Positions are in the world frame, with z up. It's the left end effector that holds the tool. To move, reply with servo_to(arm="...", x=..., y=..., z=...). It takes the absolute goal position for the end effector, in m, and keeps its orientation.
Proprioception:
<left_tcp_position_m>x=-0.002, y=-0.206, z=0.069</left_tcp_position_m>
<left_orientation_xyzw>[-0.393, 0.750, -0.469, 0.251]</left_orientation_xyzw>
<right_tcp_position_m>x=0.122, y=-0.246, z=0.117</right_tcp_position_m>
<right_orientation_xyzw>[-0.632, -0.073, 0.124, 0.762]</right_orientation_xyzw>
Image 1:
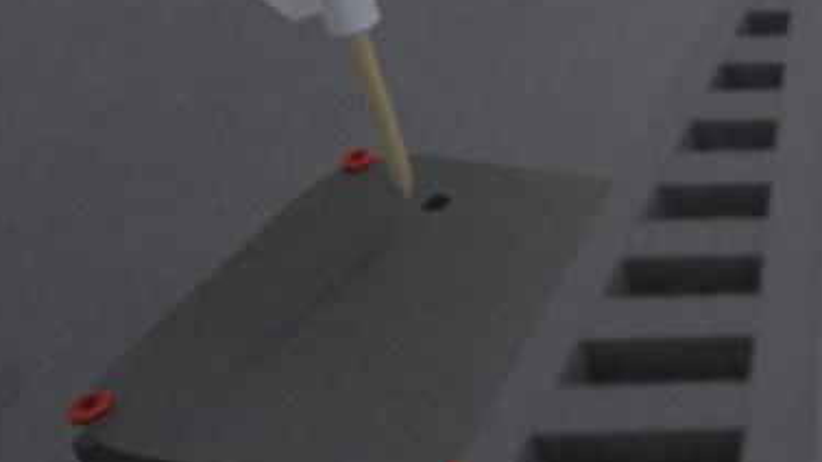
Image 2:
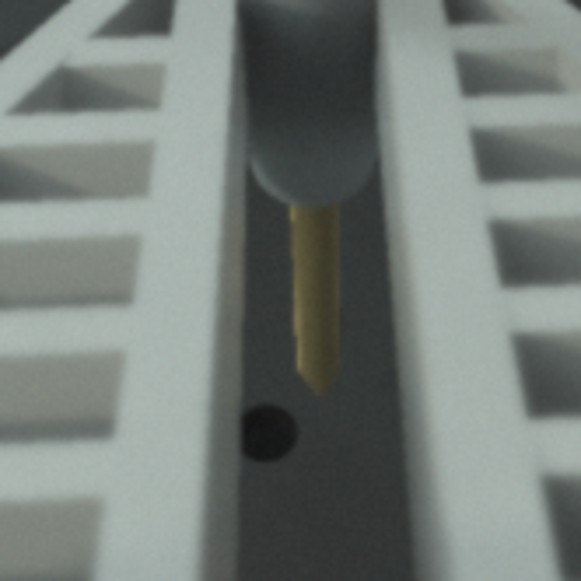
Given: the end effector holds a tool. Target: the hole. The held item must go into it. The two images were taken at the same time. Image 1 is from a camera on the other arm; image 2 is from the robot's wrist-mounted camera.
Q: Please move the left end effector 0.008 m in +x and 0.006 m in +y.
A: servo_to(arm="left", x=0.006, y=-0.200, z=0.069)
